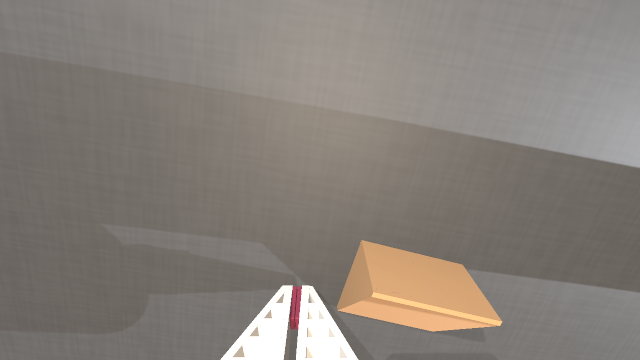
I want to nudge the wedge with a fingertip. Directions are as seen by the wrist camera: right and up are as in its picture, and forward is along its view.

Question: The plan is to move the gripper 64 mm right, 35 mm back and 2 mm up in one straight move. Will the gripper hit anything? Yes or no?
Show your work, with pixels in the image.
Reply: Path of the gripper's tip: (297, 291) to (475, 321)
Height above the table: 5 mm to 37 mm
After 16 mm, a finger hits the wedge at (354, 303).
Answer: Yes

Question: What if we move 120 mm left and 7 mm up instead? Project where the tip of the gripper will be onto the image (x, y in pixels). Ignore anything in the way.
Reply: (35, 276)

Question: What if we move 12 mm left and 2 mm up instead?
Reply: (271, 285)

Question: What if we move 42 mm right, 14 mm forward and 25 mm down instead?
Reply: (382, 330)
